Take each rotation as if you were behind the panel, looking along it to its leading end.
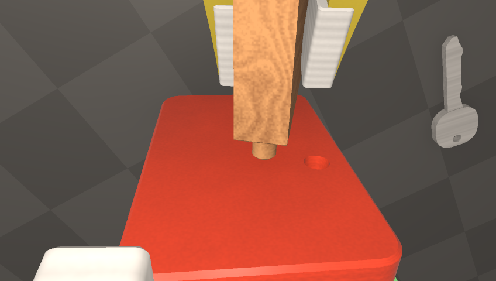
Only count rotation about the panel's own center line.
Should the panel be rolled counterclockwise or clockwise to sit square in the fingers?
counterclockwise
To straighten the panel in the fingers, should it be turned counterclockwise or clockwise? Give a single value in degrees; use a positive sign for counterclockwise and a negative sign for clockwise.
10
